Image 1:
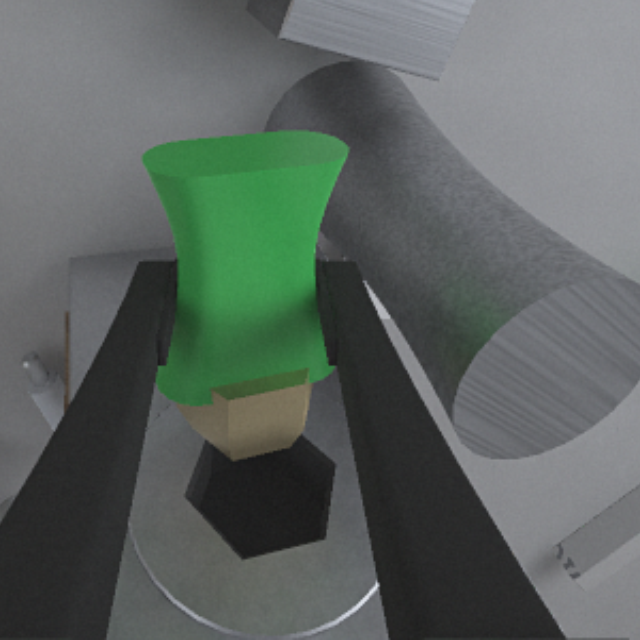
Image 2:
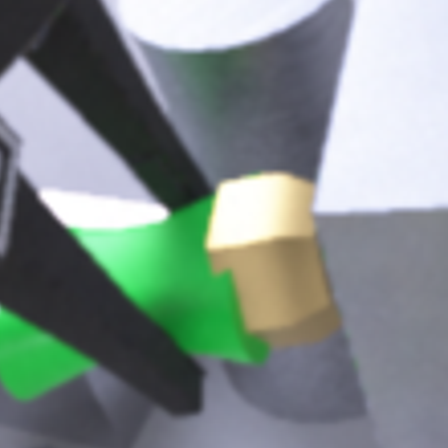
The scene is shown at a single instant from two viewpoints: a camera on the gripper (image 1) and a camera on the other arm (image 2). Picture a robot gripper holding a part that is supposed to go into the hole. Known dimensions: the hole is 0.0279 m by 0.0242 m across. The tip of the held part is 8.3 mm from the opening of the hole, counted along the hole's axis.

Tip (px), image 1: (247, 416)
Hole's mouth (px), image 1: (262, 479)
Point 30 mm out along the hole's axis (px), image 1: (276, 361)
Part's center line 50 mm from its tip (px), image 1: (247, 179)
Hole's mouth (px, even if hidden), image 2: (381, 208)
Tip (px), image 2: (336, 253)
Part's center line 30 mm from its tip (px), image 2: (162, 283)
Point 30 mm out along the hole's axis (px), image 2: (193, 218)
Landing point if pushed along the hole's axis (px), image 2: (388, 251)
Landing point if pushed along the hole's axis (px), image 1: (244, 445)
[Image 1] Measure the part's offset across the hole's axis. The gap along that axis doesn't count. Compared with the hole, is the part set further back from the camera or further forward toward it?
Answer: Further back
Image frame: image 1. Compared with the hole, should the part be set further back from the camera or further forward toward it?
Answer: Further forward
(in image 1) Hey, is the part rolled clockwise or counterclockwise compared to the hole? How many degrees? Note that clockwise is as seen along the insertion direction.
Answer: Counterclockwise, 1 deg
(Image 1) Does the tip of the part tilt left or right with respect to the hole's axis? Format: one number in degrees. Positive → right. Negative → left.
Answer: +4
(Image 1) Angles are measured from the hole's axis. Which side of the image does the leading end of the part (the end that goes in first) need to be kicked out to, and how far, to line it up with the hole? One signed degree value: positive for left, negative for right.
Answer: 4°
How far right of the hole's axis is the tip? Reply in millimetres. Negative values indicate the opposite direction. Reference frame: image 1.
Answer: -4
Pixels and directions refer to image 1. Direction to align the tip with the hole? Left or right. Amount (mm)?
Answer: Right, 4 mm
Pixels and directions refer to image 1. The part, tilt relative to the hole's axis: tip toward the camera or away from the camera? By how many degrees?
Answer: Toward, 6 deg
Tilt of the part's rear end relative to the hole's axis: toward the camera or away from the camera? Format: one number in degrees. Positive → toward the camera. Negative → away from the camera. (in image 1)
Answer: -6
